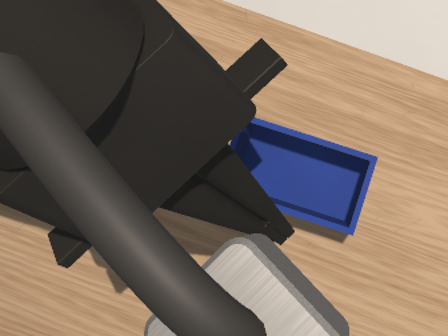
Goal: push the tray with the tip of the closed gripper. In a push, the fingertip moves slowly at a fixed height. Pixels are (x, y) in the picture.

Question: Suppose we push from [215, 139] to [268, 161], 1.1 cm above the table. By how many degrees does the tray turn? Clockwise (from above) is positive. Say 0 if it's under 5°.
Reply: 0
